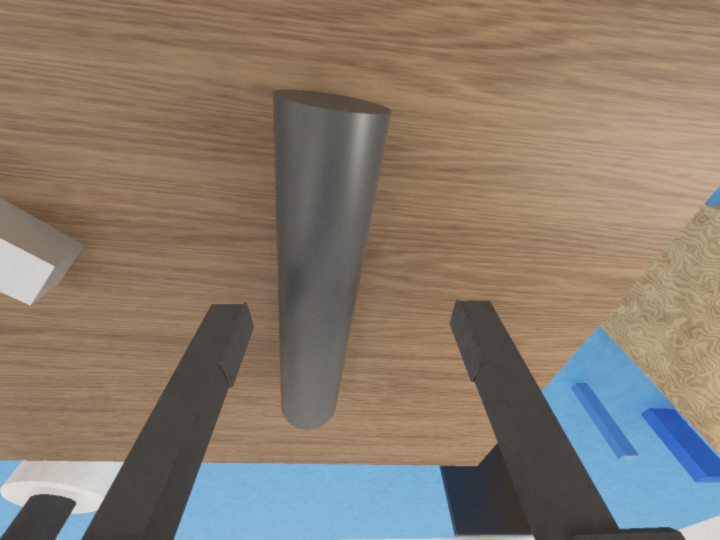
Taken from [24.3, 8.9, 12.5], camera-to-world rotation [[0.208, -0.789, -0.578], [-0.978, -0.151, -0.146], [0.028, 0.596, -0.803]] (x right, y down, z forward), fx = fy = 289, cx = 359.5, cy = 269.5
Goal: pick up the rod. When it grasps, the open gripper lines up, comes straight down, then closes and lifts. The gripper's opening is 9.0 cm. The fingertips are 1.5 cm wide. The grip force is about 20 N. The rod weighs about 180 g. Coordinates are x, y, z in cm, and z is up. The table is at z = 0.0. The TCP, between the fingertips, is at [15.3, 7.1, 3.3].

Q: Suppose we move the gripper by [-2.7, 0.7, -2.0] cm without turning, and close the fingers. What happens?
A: It's held firmly, and lifts cleanly.

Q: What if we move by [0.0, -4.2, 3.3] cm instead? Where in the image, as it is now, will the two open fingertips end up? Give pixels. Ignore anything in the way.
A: [344, 392] and [579, 387]

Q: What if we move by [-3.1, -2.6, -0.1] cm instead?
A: [303, 361] and [473, 358]

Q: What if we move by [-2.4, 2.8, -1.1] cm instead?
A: [200, 325] and [377, 322]

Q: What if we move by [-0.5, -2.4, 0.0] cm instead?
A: [303, 328] and [494, 325]
